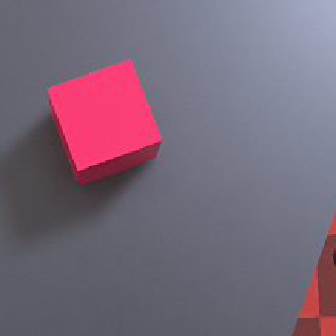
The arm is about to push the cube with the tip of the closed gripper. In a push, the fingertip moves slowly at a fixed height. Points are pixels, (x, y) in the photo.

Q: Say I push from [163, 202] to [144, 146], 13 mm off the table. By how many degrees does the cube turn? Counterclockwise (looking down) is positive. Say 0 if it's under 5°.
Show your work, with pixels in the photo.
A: In the photo, it goes mostly up.
The center of mass is at [103, 124].
The push's line passes right of the center of mass.
Pushing up, right of the center of mass, turns it counterclockwise.
Answer: 27
